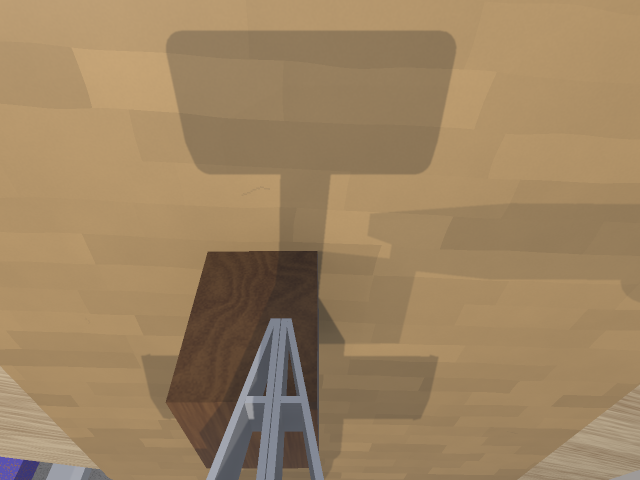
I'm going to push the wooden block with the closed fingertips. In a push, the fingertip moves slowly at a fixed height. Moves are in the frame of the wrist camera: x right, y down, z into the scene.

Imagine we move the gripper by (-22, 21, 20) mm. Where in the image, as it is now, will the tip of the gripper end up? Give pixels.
(223, 378)

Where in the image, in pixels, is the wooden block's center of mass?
(262, 358)

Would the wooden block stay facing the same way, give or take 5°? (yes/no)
no

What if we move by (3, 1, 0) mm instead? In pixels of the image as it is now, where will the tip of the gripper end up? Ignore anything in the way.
(293, 333)
